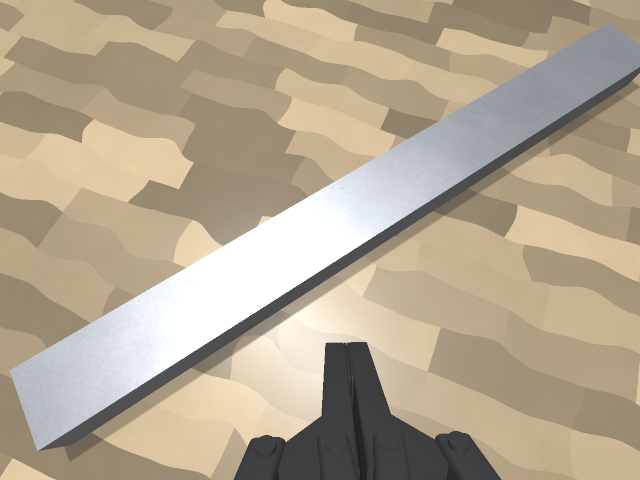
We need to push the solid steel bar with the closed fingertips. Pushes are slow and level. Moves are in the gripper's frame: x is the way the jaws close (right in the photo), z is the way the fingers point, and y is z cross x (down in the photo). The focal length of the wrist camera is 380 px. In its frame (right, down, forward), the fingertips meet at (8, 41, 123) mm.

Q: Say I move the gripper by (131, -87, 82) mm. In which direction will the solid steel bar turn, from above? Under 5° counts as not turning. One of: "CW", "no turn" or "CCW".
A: no turn

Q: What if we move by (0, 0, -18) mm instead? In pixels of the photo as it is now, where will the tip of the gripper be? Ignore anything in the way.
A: (351, 410)

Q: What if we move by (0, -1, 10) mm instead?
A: (343, 345)
